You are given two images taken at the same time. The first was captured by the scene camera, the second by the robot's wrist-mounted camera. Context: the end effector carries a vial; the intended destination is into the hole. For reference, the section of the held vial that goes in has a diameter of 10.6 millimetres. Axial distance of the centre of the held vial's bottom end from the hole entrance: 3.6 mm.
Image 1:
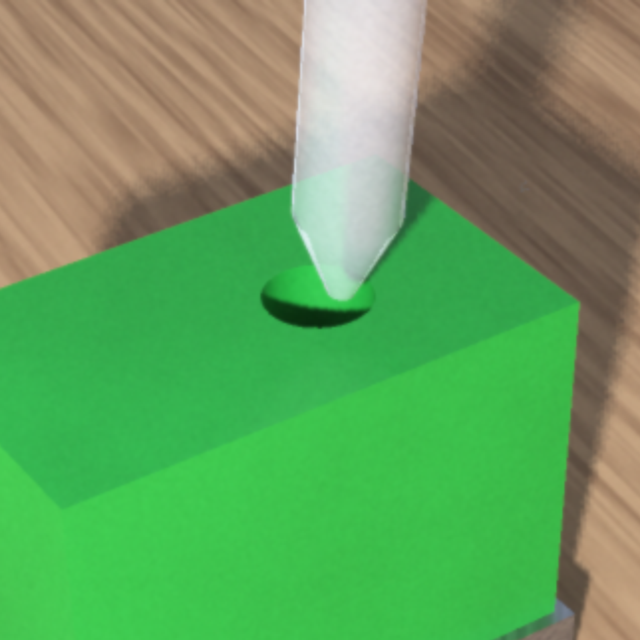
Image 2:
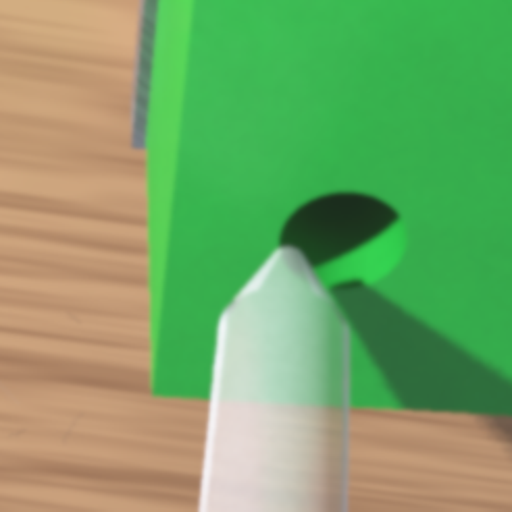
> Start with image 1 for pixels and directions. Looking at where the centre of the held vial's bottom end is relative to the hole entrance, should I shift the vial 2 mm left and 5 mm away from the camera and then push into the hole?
No. Swing the vial's back end 3.8° left and 6.4° away from the camera, pivoting on its tip. Then make that move, and push it straight in.
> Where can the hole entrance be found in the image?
(317, 296)
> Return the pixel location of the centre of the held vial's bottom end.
(341, 291)
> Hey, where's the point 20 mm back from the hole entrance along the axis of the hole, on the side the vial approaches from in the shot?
(316, 114)
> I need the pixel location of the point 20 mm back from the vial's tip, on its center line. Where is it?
(355, 118)
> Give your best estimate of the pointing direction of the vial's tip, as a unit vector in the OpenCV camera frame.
[-0.04, 0.65, 0.76]
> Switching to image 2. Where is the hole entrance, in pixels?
(342, 241)
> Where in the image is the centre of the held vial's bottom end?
(289, 258)
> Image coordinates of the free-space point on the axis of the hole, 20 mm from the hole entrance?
(372, 411)
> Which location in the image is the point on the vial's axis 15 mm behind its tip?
(281, 383)
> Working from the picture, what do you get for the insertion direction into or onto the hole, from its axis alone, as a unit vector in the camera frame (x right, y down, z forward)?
[0.02, -0.50, 0.87]
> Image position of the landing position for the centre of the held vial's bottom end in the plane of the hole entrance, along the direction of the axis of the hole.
(285, 231)
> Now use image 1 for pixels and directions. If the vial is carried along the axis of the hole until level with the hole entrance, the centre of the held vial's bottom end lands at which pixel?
(341, 323)
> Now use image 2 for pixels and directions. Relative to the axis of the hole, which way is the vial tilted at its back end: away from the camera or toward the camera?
Toward
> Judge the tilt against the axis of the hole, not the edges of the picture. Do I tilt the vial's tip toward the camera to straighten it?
Yes.
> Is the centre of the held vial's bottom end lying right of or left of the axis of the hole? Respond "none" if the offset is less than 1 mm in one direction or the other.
Left
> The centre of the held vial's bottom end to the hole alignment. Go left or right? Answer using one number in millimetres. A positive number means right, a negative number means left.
5
